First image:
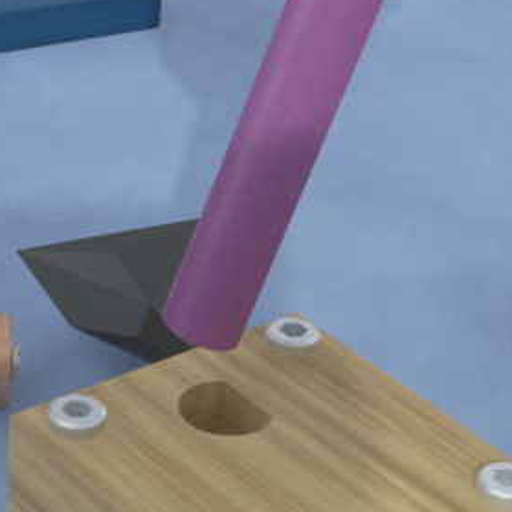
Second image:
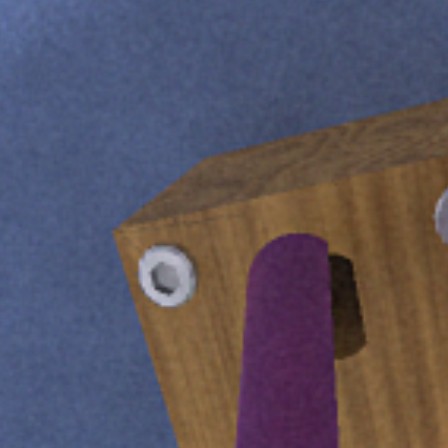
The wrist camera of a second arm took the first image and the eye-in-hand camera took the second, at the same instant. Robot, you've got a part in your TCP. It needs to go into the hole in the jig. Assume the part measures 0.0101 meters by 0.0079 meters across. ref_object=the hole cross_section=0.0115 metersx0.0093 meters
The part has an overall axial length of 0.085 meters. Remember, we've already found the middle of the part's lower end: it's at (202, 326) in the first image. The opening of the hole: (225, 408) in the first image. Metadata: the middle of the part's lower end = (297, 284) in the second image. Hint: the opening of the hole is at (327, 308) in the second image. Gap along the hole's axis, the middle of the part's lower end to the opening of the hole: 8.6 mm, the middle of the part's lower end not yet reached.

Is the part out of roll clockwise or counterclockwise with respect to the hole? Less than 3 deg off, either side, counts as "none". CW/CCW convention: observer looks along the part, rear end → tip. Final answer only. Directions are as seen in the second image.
clockwise
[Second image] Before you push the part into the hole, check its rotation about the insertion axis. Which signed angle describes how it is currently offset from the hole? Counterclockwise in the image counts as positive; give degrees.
-15°
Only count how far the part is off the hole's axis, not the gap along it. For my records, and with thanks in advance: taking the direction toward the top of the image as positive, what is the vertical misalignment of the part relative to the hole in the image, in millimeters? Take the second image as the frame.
+5.2 mm
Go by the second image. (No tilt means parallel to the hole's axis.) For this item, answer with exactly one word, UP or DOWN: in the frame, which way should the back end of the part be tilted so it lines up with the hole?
UP
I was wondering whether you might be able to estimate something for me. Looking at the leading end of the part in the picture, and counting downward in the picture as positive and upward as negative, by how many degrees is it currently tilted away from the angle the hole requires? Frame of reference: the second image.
-5°
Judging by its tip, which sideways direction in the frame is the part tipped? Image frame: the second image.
Left
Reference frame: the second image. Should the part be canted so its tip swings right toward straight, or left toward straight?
Right
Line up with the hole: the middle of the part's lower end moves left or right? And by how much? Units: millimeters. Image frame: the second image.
1.5 mm right
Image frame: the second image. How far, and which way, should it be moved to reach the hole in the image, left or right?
1.5 mm right
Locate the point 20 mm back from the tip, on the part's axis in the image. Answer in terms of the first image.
(261, 182)
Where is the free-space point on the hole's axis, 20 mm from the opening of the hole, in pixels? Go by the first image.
(239, 261)
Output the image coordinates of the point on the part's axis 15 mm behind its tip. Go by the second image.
(297, 356)
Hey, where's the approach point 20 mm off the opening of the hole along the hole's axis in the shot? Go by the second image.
(281, 381)
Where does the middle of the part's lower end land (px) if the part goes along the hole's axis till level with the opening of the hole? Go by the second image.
(316, 257)
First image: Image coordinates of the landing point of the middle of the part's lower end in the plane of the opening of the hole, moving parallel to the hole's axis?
(197, 386)
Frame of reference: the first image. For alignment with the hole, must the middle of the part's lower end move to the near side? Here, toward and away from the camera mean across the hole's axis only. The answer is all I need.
yes
